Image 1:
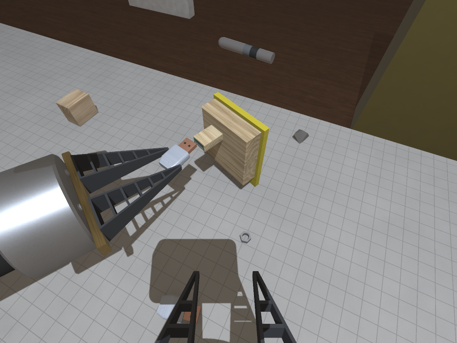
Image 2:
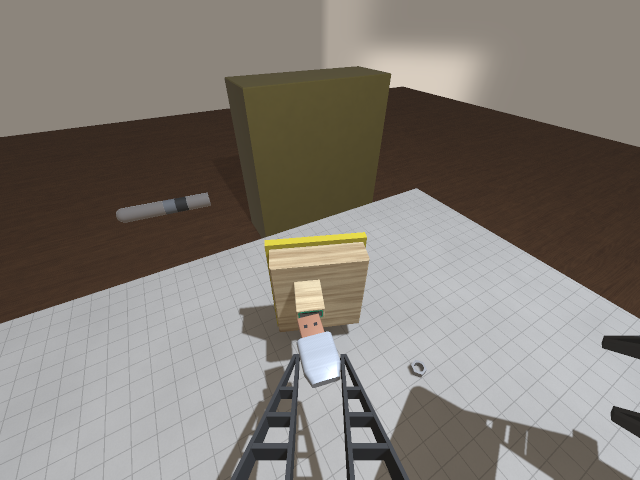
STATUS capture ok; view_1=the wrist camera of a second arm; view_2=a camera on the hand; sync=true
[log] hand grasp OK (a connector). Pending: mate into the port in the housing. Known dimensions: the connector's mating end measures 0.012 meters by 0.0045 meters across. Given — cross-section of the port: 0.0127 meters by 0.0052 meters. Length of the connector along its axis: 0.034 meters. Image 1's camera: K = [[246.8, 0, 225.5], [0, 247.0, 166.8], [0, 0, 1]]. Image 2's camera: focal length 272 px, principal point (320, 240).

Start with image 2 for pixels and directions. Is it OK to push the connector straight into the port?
No. Swing the connector's back end 8.3 degrees left and 5.3 degrees toward the camera, pivoting on its tip. Move the connector 1.8 mm right and 5.7 mm away from the camera. Then guide it straight in.

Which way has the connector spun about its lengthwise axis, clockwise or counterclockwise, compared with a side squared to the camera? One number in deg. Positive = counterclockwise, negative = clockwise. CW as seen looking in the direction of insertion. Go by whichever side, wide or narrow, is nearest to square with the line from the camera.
-7.7

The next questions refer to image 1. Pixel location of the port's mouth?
(199, 144)

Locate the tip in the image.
(191, 141)

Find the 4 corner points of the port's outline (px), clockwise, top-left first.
(194, 138), (203, 146), (203, 149), (195, 142)

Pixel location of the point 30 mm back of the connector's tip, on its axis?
(167, 164)

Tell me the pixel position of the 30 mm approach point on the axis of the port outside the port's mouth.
(172, 161)

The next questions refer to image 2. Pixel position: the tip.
(307, 317)

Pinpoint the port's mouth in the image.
(310, 314)

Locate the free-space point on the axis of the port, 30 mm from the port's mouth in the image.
(317, 366)

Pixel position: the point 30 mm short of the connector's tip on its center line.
(323, 373)

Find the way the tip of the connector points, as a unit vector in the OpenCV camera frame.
[-0.28, -0.68, 0.68]

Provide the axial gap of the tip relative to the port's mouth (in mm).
5.7 mm

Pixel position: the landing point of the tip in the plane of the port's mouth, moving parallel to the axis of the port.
(306, 309)

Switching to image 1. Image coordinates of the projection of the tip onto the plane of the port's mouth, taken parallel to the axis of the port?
(197, 138)

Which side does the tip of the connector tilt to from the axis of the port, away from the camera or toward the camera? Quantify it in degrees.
Away, 1.5 degrees
